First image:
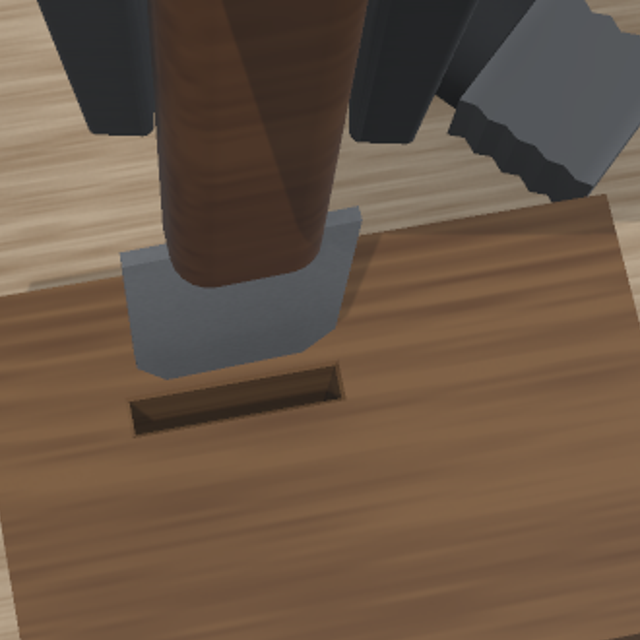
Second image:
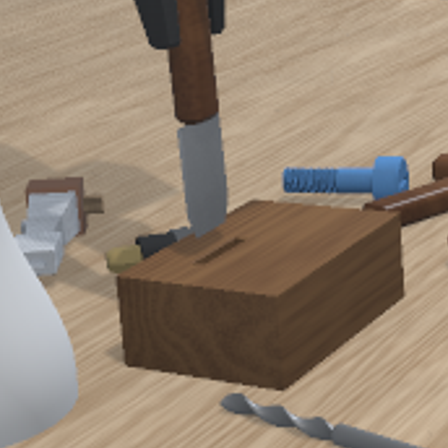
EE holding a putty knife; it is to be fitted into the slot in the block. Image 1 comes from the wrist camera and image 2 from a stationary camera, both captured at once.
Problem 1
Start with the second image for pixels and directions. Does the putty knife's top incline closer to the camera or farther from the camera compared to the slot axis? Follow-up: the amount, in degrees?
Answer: Farther, 1.1 deg
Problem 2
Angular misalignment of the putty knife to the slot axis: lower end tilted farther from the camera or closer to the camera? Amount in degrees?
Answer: Closer, 1.1 deg
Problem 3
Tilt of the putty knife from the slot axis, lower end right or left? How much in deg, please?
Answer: Right, 1.6 deg
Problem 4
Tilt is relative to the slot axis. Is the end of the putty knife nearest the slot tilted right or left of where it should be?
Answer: right
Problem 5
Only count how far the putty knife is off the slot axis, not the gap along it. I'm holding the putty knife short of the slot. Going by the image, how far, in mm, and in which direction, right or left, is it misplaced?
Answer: 2.3 mm, left
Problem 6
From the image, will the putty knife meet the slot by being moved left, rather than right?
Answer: No
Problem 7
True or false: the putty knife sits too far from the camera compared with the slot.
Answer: True
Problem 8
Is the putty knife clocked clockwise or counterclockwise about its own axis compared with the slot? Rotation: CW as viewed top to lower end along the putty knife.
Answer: Counterclockwise
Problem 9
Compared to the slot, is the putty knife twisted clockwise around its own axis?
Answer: No
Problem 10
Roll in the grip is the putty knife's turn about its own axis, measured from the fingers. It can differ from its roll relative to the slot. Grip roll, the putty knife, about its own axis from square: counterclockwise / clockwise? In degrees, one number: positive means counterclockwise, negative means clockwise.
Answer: 14.2
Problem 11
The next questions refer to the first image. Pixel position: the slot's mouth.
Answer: (236, 398)
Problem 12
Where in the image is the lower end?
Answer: (234, 363)
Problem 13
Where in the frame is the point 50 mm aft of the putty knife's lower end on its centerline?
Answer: (244, 193)
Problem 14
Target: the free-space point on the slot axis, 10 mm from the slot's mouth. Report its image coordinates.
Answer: (238, 377)
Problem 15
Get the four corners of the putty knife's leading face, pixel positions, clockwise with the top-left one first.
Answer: (165, 374), (301, 346), (302, 352), (166, 380)
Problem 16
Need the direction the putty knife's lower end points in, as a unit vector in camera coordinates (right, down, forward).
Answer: [-0.04, 0.22, 0.97]
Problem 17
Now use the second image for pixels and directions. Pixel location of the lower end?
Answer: (210, 229)
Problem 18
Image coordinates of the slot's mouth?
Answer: (219, 250)
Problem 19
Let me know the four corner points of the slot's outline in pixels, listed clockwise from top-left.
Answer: (191, 262), (234, 237), (246, 238), (203, 264)
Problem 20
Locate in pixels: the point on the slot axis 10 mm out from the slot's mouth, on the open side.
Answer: (217, 223)
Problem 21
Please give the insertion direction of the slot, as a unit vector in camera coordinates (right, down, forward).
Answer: [0.08, 0.97, 0.25]
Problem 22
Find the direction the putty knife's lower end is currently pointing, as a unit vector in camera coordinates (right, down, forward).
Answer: [0.11, 0.97, 0.23]
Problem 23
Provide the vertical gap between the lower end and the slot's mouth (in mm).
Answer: 7.5 mm
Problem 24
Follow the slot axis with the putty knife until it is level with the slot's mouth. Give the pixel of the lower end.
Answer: (212, 249)
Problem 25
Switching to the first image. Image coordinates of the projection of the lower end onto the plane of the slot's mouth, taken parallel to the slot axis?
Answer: (232, 379)
